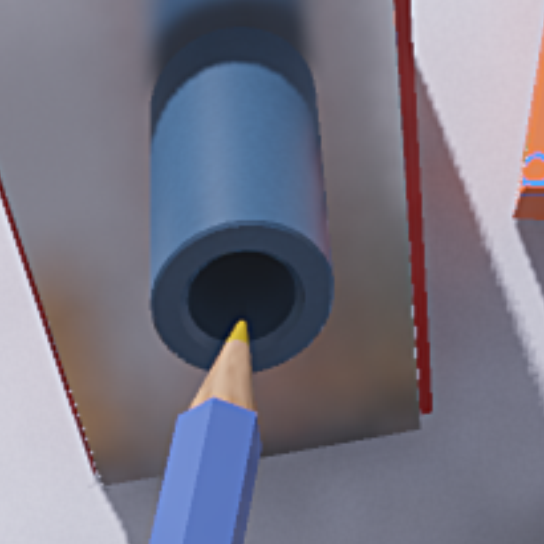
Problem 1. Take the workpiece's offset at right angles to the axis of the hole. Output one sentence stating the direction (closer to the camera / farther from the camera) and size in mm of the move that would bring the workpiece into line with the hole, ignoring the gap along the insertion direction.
Move it 4 mm farther from the camera.

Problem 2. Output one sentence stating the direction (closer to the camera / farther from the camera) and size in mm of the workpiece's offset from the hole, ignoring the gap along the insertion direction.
The workpiece is 4 mm closer to the camera.

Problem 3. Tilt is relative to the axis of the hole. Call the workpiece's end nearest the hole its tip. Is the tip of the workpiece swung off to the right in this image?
Yes.
